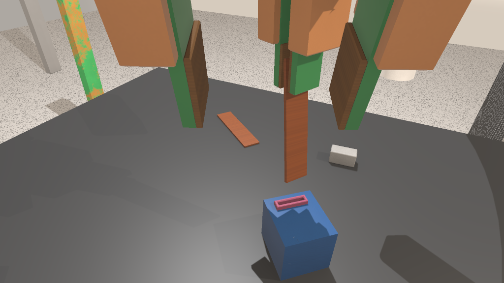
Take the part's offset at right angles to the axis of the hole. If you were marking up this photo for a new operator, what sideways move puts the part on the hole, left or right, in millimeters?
Left, 1.2 mm
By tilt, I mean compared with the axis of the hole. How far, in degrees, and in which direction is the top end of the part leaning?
7° to the left
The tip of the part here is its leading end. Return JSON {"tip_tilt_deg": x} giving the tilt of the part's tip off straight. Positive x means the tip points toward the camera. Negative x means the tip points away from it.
{"tip_tilt_deg": 16}
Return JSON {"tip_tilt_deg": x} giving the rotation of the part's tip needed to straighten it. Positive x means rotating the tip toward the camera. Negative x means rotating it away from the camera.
{"tip_tilt_deg": -16}
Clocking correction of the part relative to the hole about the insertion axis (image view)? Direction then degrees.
CW 20 deg
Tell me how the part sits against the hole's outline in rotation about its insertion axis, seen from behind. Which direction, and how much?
Counterclockwise, 20 degrees
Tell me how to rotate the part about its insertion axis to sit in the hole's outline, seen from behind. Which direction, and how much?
Clockwise, 20 degrees
